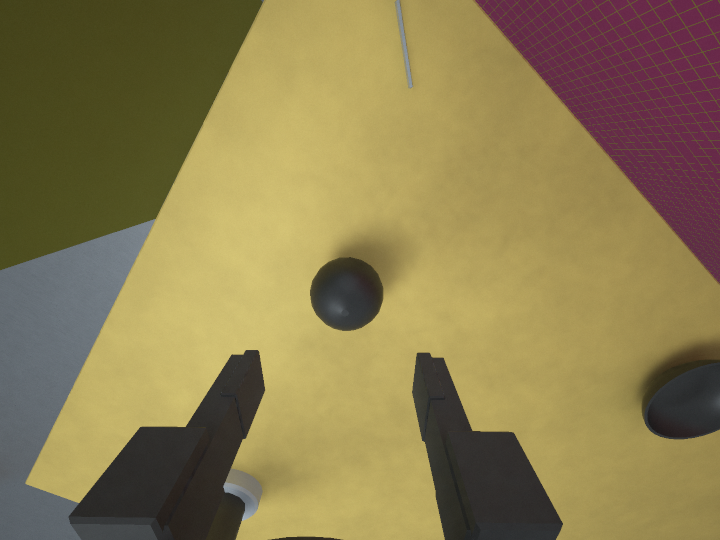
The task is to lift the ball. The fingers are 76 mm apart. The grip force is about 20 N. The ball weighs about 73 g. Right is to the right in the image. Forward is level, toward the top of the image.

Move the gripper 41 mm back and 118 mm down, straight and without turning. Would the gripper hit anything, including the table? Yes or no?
No
